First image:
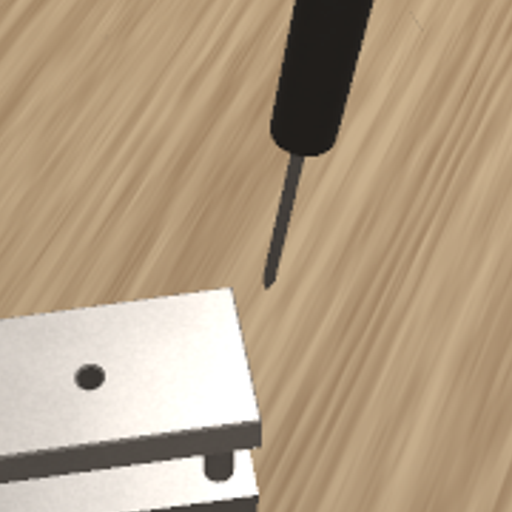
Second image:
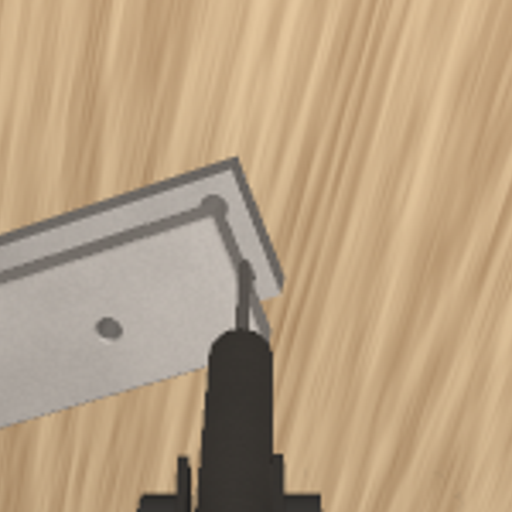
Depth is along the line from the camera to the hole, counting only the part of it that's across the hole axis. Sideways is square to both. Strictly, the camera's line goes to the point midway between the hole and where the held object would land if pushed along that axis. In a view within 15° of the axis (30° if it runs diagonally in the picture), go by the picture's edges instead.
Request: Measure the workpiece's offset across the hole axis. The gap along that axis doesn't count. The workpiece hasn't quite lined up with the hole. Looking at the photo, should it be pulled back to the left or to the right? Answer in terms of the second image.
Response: It should be pulled back to the left.
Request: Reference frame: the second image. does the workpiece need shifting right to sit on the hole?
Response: no
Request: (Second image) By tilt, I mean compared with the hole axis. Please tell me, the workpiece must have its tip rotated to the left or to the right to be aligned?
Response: To the right.
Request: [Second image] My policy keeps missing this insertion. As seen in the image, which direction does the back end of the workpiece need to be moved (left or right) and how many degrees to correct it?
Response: Left, 5.5 degrees
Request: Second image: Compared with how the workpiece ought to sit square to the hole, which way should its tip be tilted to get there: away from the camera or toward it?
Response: Toward it
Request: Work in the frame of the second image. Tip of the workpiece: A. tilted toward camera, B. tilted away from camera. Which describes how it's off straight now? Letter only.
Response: B
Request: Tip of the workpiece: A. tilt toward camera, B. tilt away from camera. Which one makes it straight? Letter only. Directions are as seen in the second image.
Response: A
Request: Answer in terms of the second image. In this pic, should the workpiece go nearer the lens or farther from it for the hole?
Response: Farther
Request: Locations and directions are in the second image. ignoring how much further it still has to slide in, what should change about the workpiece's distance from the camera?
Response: make it farther
